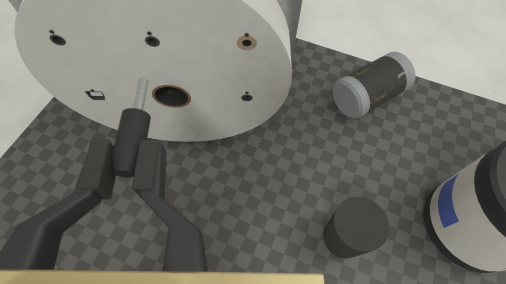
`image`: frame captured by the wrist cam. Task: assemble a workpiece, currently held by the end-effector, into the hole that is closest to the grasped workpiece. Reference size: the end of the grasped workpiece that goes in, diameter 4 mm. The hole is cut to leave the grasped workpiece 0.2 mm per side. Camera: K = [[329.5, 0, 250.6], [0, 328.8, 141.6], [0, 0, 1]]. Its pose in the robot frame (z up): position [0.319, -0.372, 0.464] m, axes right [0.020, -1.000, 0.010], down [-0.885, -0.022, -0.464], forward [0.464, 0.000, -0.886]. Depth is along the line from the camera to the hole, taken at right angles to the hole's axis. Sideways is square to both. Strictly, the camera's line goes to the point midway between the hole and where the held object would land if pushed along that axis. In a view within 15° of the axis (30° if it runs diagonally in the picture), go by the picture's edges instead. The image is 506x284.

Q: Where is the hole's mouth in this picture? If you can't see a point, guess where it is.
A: (152, 41)
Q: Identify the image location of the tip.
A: (143, 79)
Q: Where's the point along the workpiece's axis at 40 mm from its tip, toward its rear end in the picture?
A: (125, 167)
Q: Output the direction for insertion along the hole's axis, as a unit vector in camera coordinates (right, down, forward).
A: [0.01, -0.89, 0.46]
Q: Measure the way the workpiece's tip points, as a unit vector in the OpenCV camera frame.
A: [0.01, -0.89, 0.46]
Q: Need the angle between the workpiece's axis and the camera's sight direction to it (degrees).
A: 54 degrees
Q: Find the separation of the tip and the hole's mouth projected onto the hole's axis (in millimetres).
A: 21.6 mm
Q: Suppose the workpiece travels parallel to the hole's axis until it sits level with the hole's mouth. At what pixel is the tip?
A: (151, 40)
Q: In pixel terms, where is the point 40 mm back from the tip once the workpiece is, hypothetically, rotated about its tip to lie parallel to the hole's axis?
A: (125, 167)
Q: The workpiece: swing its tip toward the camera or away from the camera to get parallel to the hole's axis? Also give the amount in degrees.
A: 0 degrees
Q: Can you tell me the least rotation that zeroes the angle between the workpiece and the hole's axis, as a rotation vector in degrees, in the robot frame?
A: [0, 0, 0]
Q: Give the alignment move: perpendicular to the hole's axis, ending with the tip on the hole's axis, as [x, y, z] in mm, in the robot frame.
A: [0.0, -0.1, -0.6]
